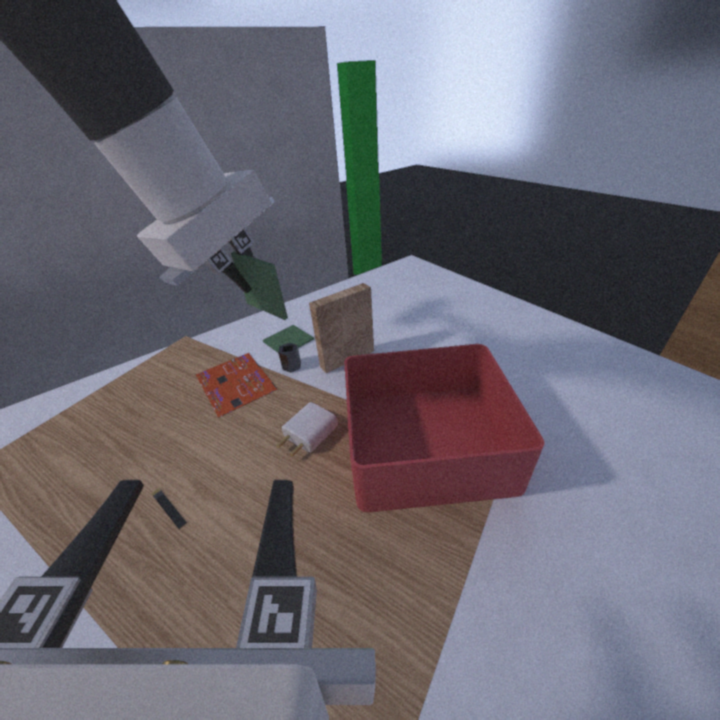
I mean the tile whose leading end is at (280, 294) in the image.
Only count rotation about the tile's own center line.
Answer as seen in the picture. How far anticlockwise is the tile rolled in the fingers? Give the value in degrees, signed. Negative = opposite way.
-15

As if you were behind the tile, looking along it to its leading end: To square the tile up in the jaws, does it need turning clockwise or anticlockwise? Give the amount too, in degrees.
Clockwise, 15°

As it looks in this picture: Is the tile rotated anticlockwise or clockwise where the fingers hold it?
Clockwise

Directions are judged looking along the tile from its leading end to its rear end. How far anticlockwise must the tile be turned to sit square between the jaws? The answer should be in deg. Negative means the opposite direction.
15
